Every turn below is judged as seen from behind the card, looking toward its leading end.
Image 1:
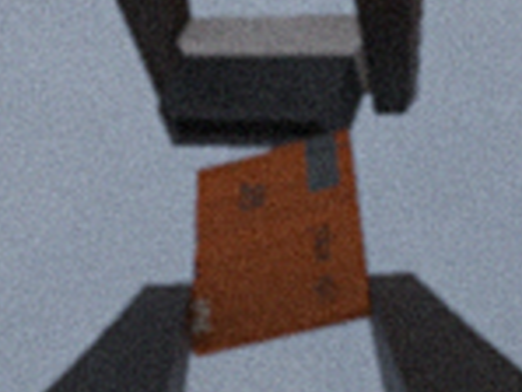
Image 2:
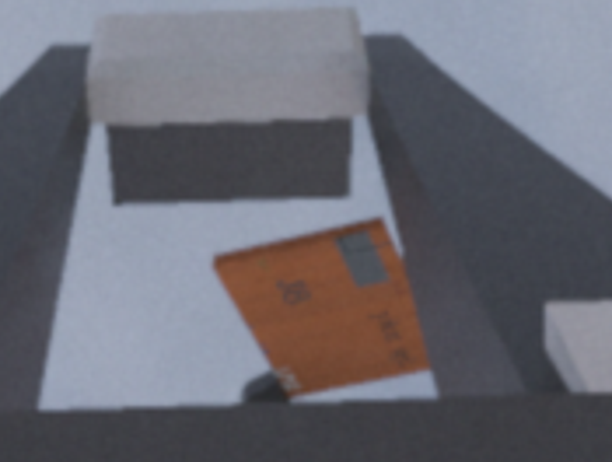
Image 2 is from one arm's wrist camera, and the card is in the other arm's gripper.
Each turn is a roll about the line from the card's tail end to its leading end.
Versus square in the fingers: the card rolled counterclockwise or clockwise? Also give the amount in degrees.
17° counterclockwise
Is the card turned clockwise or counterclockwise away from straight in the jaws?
counterclockwise
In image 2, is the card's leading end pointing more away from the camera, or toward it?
toward
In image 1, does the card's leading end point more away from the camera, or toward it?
away
